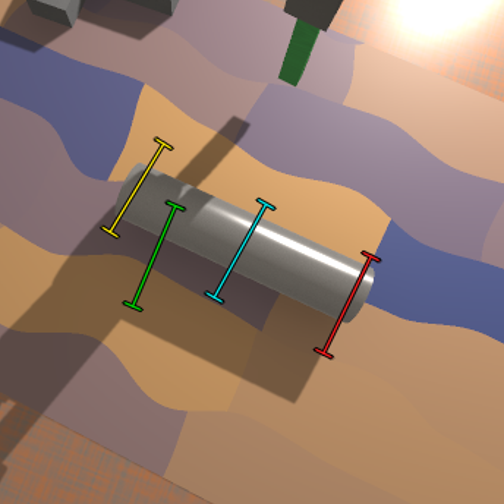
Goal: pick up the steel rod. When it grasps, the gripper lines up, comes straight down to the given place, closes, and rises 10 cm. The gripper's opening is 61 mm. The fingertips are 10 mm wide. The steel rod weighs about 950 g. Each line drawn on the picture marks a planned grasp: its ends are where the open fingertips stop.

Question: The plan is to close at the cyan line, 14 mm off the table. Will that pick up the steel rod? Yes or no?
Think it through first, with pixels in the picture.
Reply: Open fingertips: (214, 297) and (266, 204)
Way in: clear.
The fingers overlap it by 19 mm from their tips.
Width at the pads: 33 mm
Once gripped, the pads press on it head-on.
Weight: about 950 g
Center of mass: (241, 241), 2 mm horizontally from the middle of where it's gripped
The pads can hold that.
Answer: Yes
